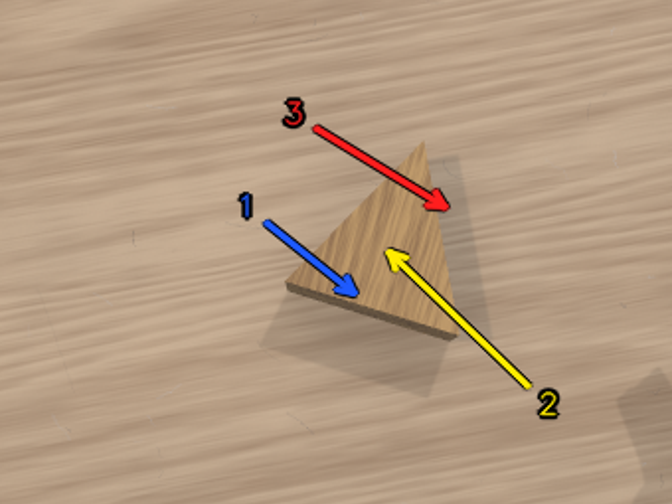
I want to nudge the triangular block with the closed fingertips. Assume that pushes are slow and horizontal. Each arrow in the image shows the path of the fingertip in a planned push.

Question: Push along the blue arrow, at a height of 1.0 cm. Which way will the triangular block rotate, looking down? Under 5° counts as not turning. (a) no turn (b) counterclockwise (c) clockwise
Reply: b

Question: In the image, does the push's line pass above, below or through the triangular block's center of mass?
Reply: Below it

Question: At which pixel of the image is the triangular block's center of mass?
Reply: [386, 258]

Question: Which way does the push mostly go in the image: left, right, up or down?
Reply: right

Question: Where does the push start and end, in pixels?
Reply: From [266, 223] to [354, 293]
